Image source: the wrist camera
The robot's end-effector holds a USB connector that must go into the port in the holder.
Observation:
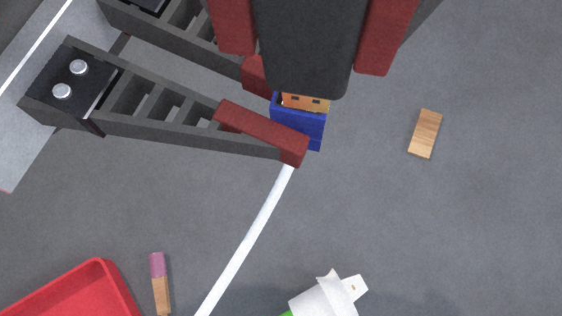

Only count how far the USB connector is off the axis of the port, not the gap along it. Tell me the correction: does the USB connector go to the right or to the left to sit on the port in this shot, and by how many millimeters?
To the left, 1.8 millimeters
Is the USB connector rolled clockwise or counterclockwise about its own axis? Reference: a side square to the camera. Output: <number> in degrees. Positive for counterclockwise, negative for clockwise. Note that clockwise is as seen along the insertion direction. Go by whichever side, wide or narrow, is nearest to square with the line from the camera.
-8
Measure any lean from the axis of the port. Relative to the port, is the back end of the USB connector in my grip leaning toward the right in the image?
No
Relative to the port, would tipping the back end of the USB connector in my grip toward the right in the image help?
Yes
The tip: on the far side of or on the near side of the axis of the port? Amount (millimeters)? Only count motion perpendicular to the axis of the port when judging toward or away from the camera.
near side, 2.1 mm
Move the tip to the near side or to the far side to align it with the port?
far side
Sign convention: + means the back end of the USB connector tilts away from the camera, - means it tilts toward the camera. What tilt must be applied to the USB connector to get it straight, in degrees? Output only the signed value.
+3
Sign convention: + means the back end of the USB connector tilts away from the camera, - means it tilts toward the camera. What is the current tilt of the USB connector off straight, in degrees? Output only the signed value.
-3
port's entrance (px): (300, 100)
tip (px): (306, 102)
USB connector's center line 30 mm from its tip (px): (308, 24)
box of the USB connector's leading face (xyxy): [282, 91, 330, 114]
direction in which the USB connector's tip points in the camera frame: [-0.06, 0.20, 0.98]
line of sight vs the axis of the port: 30°
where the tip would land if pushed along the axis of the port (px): (306, 108)
